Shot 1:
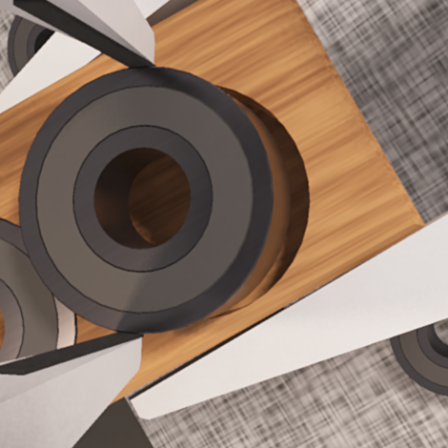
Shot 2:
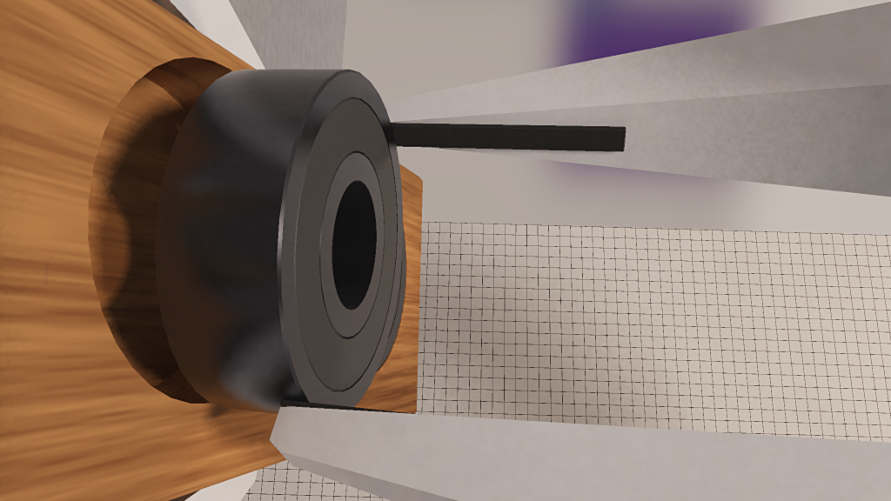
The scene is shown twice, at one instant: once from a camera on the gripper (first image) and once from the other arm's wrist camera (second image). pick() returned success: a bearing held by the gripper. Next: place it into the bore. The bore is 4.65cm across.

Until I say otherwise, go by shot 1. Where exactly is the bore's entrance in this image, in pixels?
(191, 200)
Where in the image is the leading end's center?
(171, 202)
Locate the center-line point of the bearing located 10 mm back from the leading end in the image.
(151, 199)
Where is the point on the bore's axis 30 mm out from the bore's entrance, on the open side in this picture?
(146, 191)
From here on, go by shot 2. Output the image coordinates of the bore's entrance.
(219, 231)
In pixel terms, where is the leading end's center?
(258, 239)
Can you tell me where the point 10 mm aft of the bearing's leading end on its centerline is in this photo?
(325, 243)
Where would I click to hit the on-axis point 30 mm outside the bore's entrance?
(426, 227)
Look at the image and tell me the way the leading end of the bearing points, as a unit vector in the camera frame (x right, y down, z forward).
[-0.98, -0.05, 0.21]
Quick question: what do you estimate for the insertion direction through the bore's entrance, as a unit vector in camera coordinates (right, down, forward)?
[-0.96, 0.01, 0.29]
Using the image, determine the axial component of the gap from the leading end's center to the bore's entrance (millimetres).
4.4 mm
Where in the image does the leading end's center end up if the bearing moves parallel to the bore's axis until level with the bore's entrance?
(230, 240)
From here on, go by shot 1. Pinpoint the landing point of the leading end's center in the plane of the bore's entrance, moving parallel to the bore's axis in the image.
(177, 203)
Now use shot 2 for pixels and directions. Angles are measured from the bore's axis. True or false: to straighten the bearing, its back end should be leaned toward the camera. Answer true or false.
true
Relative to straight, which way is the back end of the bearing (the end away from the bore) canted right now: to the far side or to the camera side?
Far side
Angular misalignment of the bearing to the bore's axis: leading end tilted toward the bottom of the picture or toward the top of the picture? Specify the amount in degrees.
Up, 4 deg
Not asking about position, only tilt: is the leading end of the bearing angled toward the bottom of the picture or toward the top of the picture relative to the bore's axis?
Up
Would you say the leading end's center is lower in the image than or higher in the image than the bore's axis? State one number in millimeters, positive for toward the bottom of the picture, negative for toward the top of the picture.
+1.2
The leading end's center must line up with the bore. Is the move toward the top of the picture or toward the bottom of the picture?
Up
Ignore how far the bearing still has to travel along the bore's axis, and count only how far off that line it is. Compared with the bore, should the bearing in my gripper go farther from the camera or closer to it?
It should go closer to the camera.
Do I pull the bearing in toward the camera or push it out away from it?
Pull it in toward the camera, 2.5 mm.
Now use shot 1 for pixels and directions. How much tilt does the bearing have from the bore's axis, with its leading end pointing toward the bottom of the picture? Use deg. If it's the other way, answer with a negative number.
0
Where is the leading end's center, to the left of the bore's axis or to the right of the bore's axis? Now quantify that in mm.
Left, 2.7 mm
